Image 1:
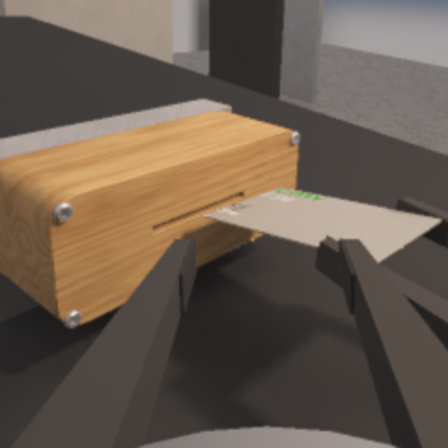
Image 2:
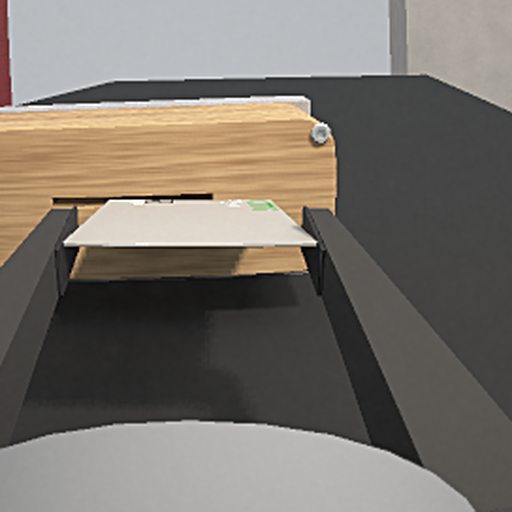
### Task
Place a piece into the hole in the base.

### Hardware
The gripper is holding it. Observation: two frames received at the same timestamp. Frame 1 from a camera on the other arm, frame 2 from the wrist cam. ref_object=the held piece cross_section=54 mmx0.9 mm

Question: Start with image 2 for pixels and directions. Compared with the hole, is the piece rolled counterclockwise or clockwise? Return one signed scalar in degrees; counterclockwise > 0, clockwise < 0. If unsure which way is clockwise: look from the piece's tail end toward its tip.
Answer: -2
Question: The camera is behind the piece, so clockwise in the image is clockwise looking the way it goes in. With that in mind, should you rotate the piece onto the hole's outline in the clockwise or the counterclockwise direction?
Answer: Rotate it in the counterclockwise direction.
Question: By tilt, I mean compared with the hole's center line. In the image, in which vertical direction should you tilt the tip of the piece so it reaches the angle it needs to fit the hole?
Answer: Up
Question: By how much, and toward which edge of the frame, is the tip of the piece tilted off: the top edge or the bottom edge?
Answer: 8° toward the bottom edge
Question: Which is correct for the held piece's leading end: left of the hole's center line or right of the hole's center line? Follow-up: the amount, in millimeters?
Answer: right, 20.3 mm
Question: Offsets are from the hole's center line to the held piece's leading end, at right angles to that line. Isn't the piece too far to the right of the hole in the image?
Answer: Yes
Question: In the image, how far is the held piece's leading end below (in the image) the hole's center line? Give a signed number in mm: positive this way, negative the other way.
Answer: -1.9
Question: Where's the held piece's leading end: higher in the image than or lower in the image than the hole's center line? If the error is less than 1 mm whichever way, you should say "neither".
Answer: higher
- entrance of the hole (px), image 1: [202, 210]
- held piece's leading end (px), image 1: [244, 201]
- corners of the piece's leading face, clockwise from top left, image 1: [205, 214], [278, 188], [278, 189], [205, 216]
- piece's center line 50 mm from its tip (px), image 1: [332, 221]
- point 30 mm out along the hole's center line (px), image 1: [250, 232]
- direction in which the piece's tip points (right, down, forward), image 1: [-0.76, -0.12, 0.64]
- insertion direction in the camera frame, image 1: [-0.76, -0.25, 0.60]
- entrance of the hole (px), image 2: [131, 201]
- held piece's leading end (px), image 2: [189, 201]
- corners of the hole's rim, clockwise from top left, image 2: [51, 198], [212, 194], [212, 202], [52, 207]
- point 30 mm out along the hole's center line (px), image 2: [123, 224]
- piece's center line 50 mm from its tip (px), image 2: [190, 222]
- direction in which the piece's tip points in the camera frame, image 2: [0.00, 0.03, 1.00]
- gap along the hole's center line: 7.7 mm
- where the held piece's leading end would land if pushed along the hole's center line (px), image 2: [189, 196]
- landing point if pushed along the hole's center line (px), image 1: [232, 196]
